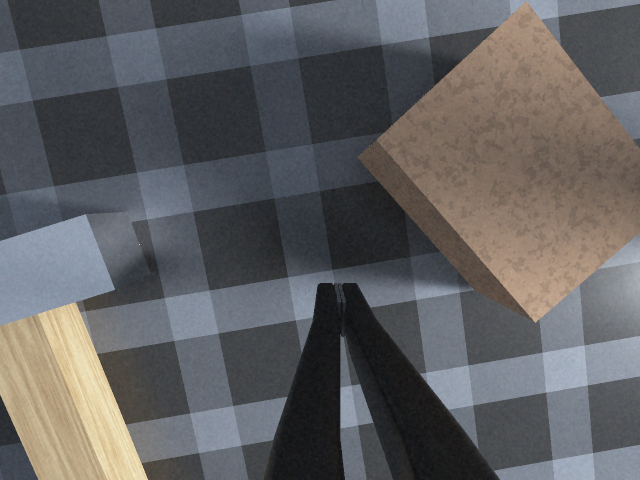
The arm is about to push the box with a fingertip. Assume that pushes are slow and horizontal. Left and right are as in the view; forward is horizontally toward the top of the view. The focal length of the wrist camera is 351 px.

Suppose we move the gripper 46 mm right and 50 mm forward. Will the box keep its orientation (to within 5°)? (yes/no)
no

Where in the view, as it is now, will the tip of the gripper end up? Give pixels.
(474, 152)

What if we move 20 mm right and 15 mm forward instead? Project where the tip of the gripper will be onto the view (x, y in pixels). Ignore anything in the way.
(394, 255)

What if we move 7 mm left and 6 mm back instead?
(317, 316)

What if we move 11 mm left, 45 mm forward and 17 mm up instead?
(305, 161)
